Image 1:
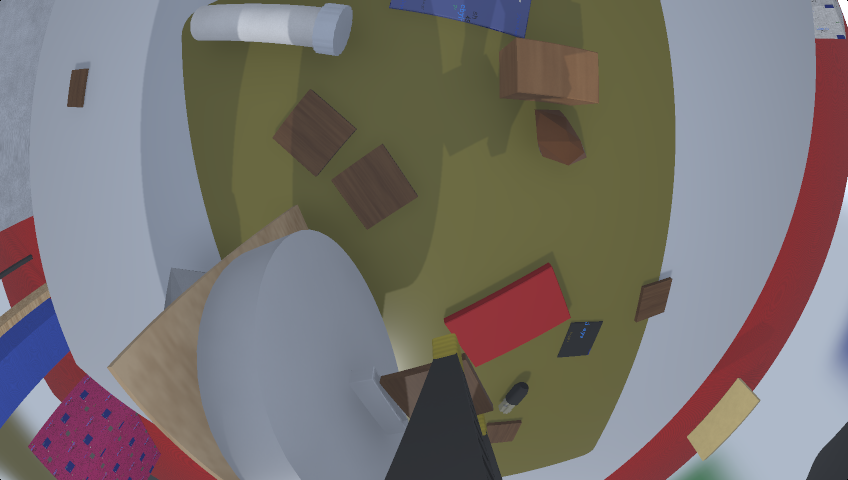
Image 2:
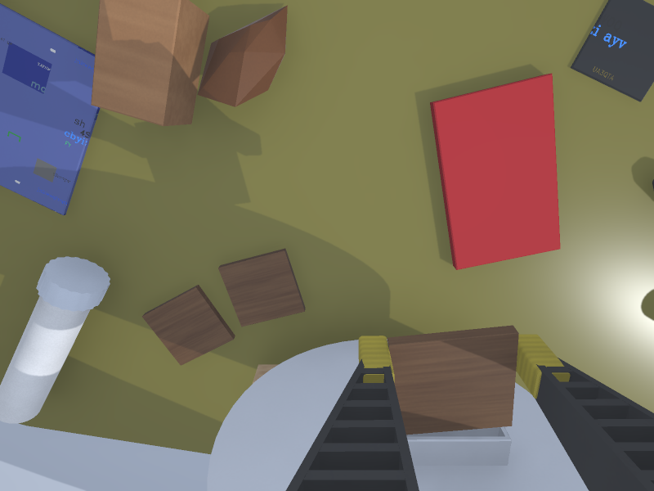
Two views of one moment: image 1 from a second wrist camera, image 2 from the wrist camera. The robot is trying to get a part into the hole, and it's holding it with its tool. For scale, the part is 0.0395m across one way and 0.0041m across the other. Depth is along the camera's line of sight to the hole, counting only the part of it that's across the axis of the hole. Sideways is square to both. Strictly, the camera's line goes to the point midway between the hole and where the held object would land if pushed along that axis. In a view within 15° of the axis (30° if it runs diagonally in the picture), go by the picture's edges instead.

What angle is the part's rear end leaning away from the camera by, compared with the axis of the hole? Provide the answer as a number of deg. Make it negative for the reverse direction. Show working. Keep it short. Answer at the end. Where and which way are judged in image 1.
If it were straight, the part would be seen about 73° from end-on
It's seen about 65° from end-on
Its rear end leans 73 - 65 = 8° towards the camera, so its leading end points away from the camera
=> -8
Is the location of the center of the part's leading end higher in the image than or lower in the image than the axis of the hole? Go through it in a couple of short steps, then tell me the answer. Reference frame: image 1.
Leading end at (400, 404), hole at (392, 401)
Gap along the axis ≈ 3.5 mm
Pushed straight in, it lands at (393, 406)
Its miss has a component of 4.5 px down in the image
Scale that way ≈ 2.03 px/mm
Offset = 4.5 / 2.03 = 2.2 mm
=> Lower
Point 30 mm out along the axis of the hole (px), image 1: (453, 387)
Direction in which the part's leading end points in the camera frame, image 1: [-0.91, 0.37, 0.19]
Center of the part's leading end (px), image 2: (452, 426)
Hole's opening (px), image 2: (445, 431)
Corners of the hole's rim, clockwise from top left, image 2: (388, 425), (499, 425), (505, 436), (390, 436)
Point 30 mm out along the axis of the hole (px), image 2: (452, 359)
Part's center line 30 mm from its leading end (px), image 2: (451, 358)
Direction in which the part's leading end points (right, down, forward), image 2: [0.13, 0.91, 0.39]
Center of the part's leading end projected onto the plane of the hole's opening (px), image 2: (451, 434)
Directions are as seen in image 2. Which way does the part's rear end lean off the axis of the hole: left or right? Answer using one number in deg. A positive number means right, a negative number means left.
-4
